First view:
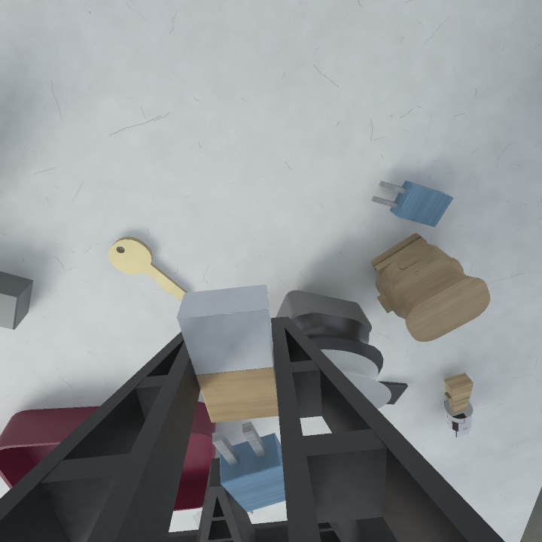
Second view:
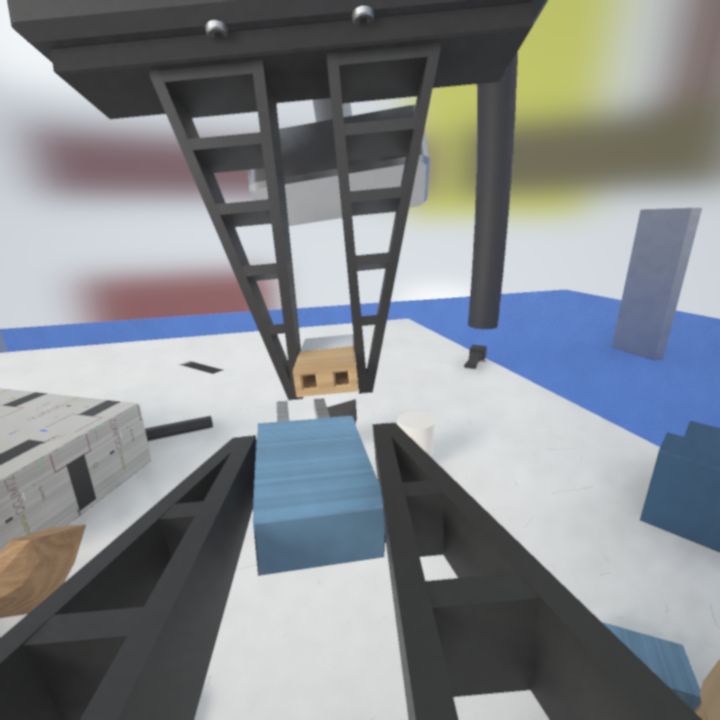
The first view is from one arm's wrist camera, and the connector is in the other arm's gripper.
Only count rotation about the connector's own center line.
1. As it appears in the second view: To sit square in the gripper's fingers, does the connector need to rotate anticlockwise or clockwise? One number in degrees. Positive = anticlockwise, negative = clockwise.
6.2
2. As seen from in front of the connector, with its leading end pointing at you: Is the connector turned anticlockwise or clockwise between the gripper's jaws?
anticlockwise
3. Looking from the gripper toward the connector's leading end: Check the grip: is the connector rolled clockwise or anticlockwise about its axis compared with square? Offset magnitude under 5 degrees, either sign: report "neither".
clockwise
